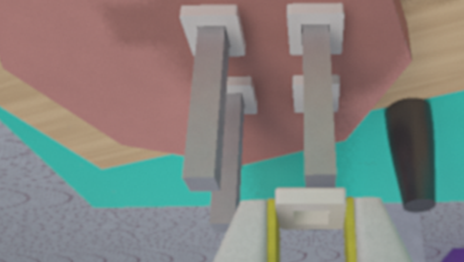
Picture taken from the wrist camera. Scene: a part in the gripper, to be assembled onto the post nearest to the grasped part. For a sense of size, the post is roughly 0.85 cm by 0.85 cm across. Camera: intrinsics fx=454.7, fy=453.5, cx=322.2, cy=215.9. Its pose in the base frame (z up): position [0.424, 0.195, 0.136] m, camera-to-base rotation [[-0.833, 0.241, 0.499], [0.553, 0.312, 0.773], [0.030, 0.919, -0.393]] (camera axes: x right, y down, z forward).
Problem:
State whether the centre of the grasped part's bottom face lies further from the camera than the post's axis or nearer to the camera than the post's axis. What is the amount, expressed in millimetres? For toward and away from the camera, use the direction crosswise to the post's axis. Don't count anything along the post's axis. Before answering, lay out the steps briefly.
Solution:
Leading end at (311, 202), post at (320, 181)
Gap along the axis ≈ 7.2 mm
Pushed straight on, it lands at (310, 178)
Its miss has a component of 3.6 px nearer to the camera
Scale that way ≈ 1.68 px/mm
Offset = 3.6 / 1.68 = 2.1 mm
Final answer: 2.1 mm nearer
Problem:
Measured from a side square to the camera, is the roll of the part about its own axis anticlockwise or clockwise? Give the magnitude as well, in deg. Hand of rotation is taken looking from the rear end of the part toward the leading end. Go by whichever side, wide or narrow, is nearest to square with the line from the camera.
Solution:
1 degree anticlockwise
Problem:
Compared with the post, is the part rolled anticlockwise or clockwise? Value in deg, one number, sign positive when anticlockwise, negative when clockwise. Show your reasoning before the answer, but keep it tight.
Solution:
Across its leading end, its midline runs from (278, 202) to (343, 202)
Matched to the post, that would run from (278, 202) to (343, 202)
So it's rolled about 0°
Final answer: 0
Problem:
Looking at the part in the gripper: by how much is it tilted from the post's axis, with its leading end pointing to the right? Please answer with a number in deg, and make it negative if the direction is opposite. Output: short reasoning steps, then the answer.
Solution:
Leading end at (311, 202)
10 mm back along its center line: (311, 237)
If it were straight, that would be at (311, 236)
The difference has a component of 0.8 px to the left
At about 3.85 px/mm, that's 0.8 / 3.85 = 0.2 mm
Its rear end leans asin(0.2 / 10) = 1° that way, so its leading end points to the right
Final answer: 1
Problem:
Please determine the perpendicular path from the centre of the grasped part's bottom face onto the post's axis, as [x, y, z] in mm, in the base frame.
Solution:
[-1.0, 3.3, 0.0]
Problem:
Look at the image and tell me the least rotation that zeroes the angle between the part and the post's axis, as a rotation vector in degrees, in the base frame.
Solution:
[-1, -1, 0]
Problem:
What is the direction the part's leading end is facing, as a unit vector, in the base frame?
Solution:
[-0.02, 0.01, -1.00]
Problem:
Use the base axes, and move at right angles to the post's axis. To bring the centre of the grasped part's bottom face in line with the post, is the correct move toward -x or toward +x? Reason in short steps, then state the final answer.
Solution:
Move to the right ≈ 2.7 mm, along [-0.83, 0.55, 0.00]
Move further from the camera ≈ 2.1 mm, along [0.55, 0.83, 0.00]
x: 2.7 × -0.83 + 2.1 × 0.55 = -1.1 mm
Final answer: -x
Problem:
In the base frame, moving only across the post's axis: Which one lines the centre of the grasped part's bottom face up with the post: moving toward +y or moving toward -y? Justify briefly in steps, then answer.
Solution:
Move to the right ≈ 2.7 mm, along [-0.83, 0.55, 0.00]
Move further from the camera ≈ 2.1 mm, along [0.55, 0.83, 0.00]
y: 2.7 × 0.55 + 2.1 × 0.83 = 3.2 mm
Final answer: +y
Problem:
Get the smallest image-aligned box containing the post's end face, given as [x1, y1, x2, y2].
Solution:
[304, 174, 336, 189]
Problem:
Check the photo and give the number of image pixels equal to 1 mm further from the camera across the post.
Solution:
1.7
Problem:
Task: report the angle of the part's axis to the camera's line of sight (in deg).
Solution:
65
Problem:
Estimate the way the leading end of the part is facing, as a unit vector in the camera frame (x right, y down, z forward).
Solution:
[-0.01, -0.92, 0.39]
